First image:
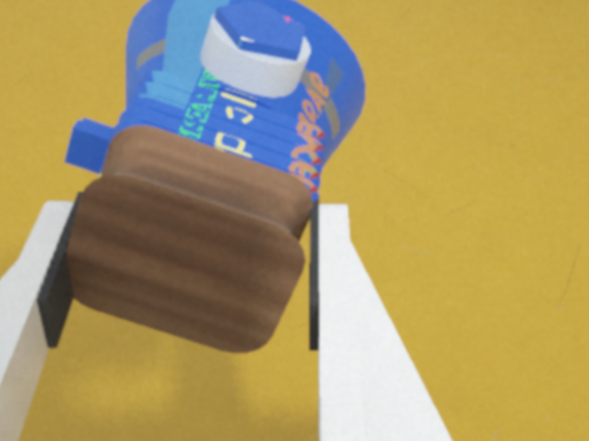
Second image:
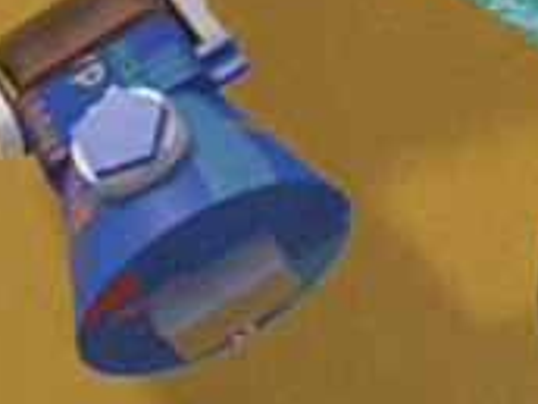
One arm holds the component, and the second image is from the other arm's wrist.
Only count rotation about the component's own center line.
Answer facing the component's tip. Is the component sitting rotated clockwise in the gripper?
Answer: no
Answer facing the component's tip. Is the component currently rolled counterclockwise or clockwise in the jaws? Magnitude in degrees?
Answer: 19° counterclockwise
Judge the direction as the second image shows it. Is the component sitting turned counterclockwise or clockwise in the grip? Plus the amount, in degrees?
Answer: 19° counterclockwise
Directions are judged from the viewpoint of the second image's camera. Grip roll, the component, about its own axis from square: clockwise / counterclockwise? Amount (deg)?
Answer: 19° counterclockwise
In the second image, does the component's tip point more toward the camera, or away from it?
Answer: toward
